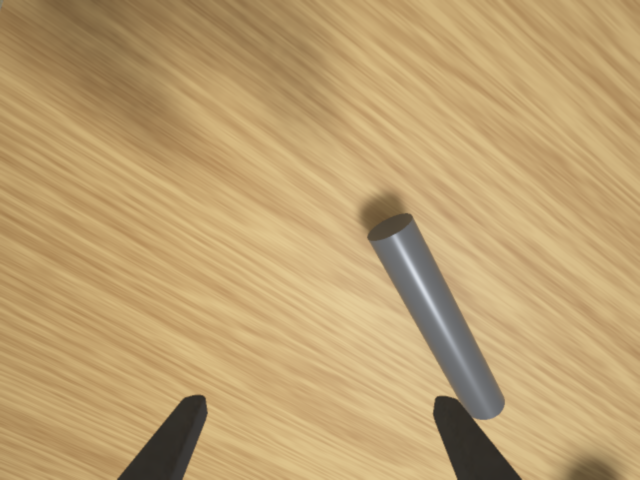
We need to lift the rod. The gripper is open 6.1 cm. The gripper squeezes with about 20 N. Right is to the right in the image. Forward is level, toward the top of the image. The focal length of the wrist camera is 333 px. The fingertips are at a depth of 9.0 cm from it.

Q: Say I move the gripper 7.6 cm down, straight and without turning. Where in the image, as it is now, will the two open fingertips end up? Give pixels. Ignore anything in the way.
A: [257, 280] and [383, 280]

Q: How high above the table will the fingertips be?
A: 3.7 cm

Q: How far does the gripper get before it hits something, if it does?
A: All the way
